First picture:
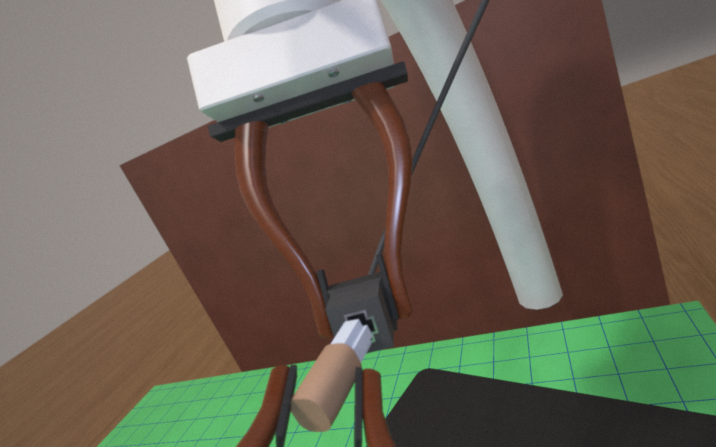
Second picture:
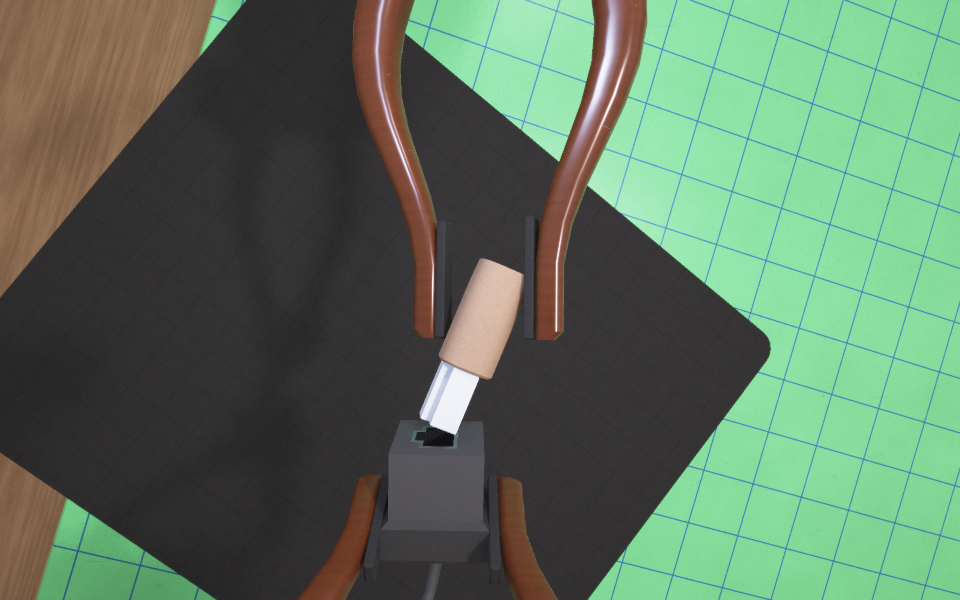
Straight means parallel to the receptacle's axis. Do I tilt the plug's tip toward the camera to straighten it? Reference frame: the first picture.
No.
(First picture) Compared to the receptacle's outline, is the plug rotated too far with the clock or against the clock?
against
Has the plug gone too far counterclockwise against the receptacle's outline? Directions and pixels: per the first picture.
Yes
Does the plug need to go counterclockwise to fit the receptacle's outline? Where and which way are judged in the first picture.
No
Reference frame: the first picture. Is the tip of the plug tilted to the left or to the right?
The tip is tilted to the right.
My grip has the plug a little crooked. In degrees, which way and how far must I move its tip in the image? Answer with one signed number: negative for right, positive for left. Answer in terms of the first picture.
15°
